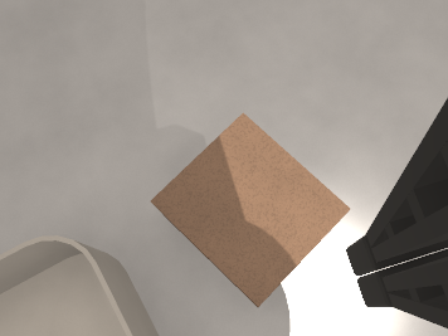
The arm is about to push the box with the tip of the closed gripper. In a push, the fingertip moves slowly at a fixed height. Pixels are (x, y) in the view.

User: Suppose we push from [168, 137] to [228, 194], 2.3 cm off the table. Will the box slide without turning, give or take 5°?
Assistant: Yes
